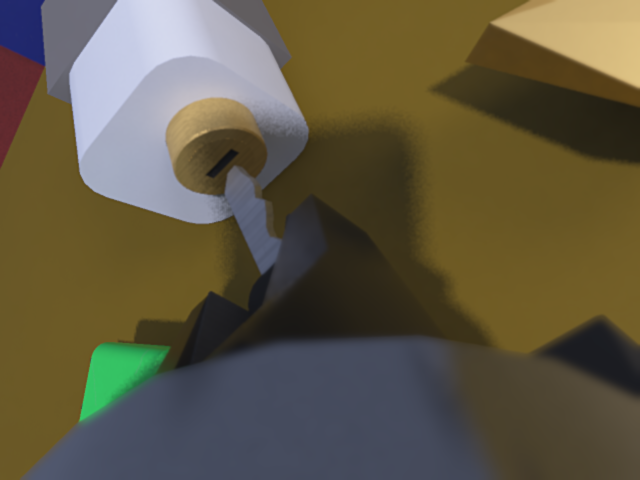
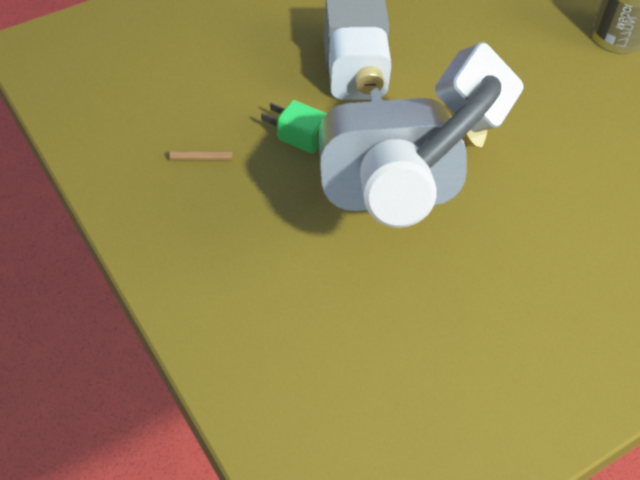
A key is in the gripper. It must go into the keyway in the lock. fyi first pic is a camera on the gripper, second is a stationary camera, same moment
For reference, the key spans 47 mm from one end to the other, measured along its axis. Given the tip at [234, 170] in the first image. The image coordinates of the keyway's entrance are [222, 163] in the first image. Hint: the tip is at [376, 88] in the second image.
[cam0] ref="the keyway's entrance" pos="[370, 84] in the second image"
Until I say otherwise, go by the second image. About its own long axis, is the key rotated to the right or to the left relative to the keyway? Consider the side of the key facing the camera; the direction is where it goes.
Left
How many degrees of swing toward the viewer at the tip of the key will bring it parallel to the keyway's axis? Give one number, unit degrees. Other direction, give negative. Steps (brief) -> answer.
If it were straight, the key would be seen about 44° from end-on
It's seen about 51° from end-on
Its back end leans 51 - 44 = 7° away from the viewer, so its tip points toward the viewer
Answer: -7
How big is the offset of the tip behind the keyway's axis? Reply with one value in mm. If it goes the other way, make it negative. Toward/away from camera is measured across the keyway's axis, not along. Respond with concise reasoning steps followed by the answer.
The second image: tip at [376, 88], keyway at [370, 84]
The first image: tip at [234, 170], keyway at [222, 163]
Let g be the gap along the axis, d the offset away from the second image's camera, and s the offset to the right in the second image
s ≈ 3.9 mm
In the second image it looks 3.6 mm out along the axis: 0.69 g + 0.72 d = 3.6
In the first image it looks 2.1 mm across the axis (right is positive): 0.75 d + 0.66 s = 2.1
Solving: g = 5.9 mm, d = -0.6 mm
Answer: -0.6
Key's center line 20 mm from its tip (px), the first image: [271, 246]
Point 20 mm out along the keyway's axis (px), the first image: [245, 234]
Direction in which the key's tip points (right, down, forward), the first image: [-0.43, -0.79, 0.43]
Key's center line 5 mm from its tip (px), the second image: [376, 94]
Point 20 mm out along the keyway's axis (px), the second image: [372, 103]
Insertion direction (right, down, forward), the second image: [-0.05, -0.80, 0.60]
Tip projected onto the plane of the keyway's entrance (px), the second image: [375, 83]
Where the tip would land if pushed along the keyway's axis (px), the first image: [228, 151]
